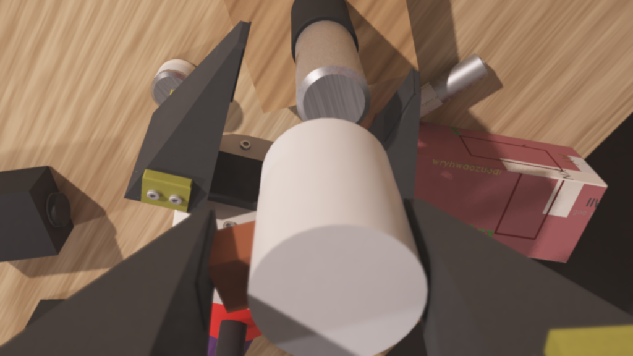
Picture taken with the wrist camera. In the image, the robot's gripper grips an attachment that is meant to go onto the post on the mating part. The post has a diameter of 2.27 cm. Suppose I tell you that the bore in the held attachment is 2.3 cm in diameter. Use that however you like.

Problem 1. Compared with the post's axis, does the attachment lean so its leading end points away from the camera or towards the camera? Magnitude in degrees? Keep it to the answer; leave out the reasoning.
away, 1°
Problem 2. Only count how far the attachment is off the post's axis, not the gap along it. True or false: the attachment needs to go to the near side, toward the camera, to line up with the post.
True
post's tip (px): (334, 103)
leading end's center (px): (326, 177)
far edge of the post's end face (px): (337, 131)
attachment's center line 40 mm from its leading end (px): (335, 278)
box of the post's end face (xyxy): [303, 74, 364, 131]
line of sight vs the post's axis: 23°
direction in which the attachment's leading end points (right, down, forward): [-0.03, -0.50, 0.86]
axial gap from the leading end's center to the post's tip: 3.43 cm
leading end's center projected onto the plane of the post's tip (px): (320, 120)
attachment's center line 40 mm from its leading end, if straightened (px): (337, 281)
